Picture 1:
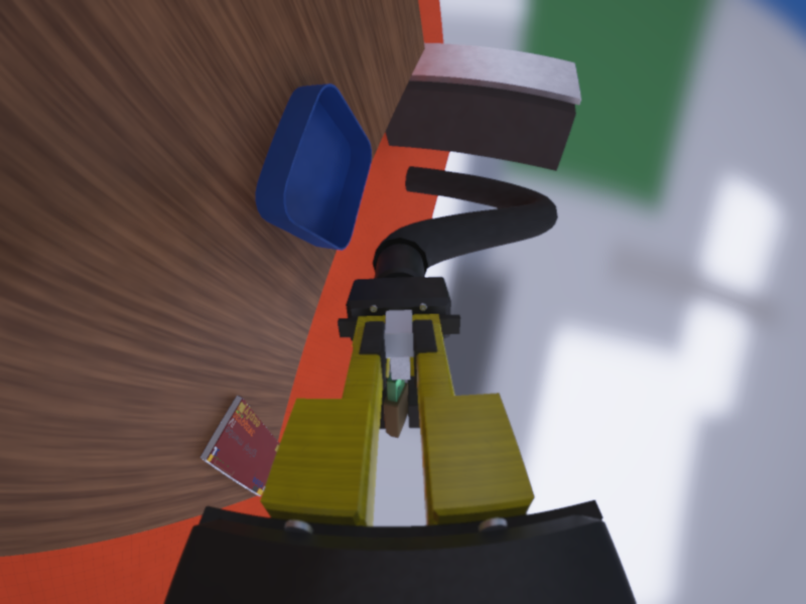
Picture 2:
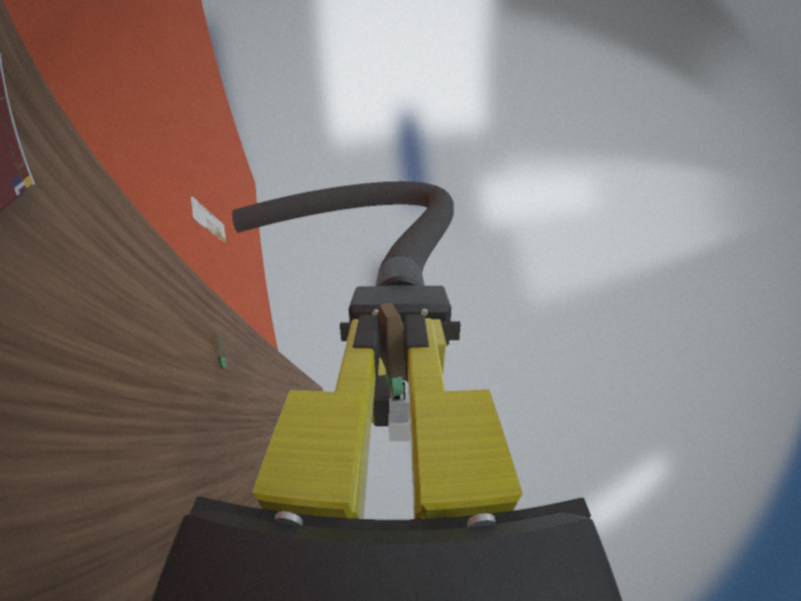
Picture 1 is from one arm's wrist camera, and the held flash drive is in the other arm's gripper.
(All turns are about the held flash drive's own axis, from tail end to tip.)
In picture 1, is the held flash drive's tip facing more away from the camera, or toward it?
toward
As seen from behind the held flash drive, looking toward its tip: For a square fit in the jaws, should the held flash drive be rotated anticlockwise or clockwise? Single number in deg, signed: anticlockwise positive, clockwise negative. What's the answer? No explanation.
-17.0
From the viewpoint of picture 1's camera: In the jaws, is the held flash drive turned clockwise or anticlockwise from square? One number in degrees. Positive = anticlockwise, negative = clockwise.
-17.0
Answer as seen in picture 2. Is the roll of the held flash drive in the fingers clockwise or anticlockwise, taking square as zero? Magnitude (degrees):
anticlockwise, 17.0°
